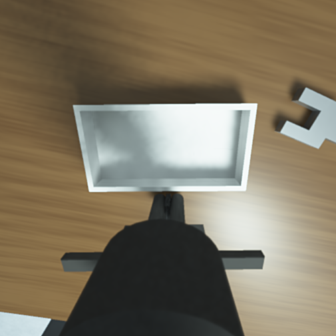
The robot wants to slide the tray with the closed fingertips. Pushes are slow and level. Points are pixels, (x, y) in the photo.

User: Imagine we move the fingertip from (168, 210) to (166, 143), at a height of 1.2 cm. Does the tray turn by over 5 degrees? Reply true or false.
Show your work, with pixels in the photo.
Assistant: In the photo, it goes mostly up.
The center of mass is at (167, 147).
The push's line passes through the center of mass.
Pushing up, through the center of mass, slides it with almost no turn.
Answer: false
